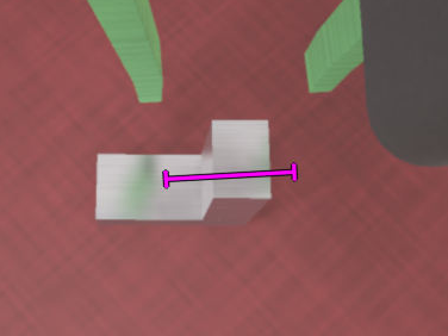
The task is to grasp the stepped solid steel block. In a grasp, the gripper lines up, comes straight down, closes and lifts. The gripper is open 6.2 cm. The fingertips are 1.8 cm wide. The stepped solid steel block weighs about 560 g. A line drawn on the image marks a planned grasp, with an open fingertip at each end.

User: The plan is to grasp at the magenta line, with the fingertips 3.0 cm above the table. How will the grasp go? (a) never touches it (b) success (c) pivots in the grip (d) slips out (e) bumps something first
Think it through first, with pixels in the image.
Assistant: Open fingertips: (166, 179) and (294, 171)
Way in: clear.
The fingers overlap it by 2.5 cm from their tips.
Width at the pads: 2.5 cm
Once gripped, the pads press on it head-on.
Weight: about 560 g
Center of mass: (199, 183), 1.4 cm horizontally from the middle of where it's gripped
The pads can hold that.
Answer: b
